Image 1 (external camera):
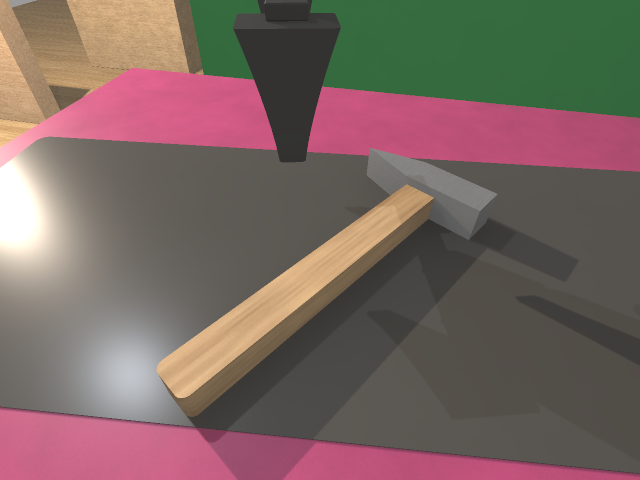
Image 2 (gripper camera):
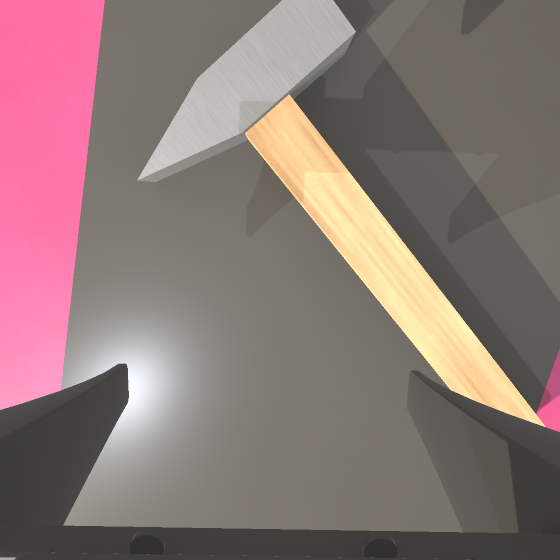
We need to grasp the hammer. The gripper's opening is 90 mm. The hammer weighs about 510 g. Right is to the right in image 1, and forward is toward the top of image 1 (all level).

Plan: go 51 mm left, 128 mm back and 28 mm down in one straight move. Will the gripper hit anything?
No.
